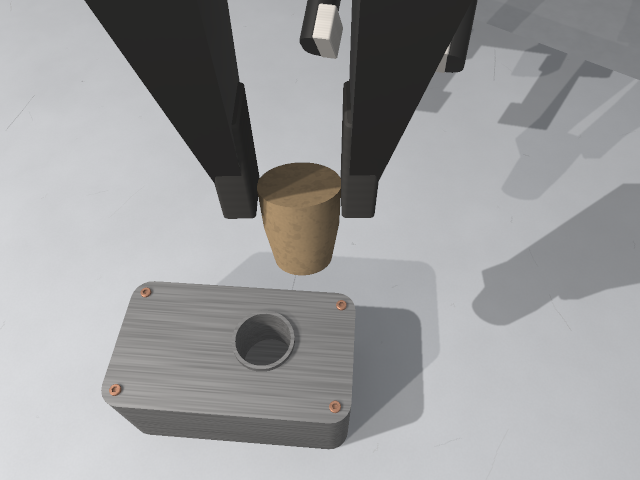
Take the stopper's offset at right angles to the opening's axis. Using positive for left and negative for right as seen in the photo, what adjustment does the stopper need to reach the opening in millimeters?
+16.8 mm
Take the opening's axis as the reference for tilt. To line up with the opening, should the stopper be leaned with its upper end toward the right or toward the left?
Its upper end should be leaned toward the left.
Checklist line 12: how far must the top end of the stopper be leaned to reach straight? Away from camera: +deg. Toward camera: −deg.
-17°
